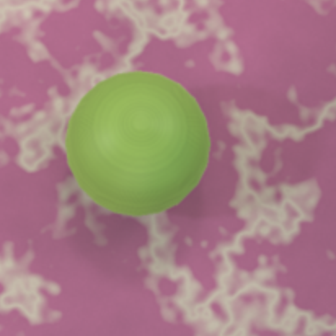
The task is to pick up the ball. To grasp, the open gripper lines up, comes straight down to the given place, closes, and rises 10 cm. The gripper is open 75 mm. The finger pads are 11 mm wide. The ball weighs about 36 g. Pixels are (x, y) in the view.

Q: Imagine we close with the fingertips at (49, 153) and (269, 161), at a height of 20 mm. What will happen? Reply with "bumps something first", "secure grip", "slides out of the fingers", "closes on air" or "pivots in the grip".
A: secure grip
